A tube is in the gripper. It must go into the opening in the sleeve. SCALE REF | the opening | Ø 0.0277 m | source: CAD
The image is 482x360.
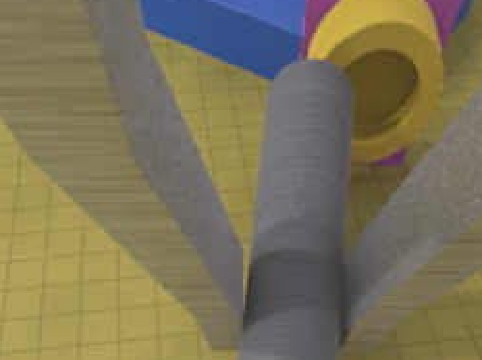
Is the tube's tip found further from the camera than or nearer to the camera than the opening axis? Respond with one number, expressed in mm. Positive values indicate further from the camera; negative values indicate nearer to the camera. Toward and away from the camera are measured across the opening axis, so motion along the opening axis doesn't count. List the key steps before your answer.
Tip at [309, 102], opening at [372, 102]
Gap along the axis ≈ 2.6 mm
Pushed straight in, it lands at [309, 96]
Its miss has a component of 19.9 px nearer to the camera
Scale that way ≈ 3.4 px/mm
Offset = 19.9 / 3.4 = 5.9 mm
Answer: -5.9
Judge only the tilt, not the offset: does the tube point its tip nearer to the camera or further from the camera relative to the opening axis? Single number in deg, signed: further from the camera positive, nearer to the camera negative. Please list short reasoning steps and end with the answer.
If it were straight, the tube would be seen about 31° from end-on
It's seen about 41° from end-on
Its back end leans 41 - 31 = 10° further from the camera, so its tip points nearer to the camera
Answer: -10
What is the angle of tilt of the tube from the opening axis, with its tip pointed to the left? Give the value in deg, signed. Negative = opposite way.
-5
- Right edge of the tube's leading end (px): [353, 95]
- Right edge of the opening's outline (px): [420, 90]
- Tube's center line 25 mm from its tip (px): [303, 171]
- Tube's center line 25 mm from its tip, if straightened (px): [310, 157]
